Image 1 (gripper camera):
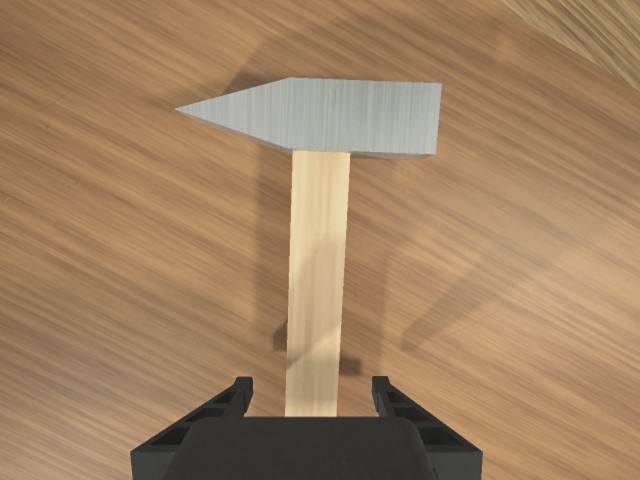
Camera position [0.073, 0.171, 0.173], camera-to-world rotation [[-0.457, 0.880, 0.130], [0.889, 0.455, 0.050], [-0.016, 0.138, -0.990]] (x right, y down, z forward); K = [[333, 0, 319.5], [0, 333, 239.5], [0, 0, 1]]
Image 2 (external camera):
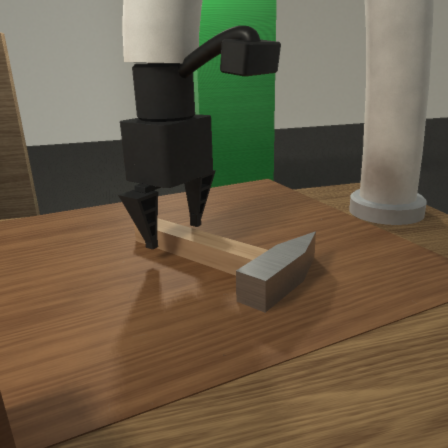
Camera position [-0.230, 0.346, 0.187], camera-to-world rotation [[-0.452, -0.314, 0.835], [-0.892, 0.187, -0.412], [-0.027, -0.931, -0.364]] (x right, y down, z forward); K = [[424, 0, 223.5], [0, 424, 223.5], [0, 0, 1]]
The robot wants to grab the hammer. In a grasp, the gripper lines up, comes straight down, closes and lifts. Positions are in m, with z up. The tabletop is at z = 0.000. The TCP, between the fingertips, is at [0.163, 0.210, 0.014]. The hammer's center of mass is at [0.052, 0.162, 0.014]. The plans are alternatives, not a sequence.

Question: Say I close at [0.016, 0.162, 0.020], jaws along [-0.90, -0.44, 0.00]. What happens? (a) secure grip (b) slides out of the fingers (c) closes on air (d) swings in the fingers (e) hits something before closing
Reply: e

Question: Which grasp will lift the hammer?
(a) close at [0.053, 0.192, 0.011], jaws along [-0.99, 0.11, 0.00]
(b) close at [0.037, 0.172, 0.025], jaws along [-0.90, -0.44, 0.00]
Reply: (b)

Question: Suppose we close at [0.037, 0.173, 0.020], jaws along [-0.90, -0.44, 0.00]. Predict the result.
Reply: It's held firmly, and lifts cleanly.
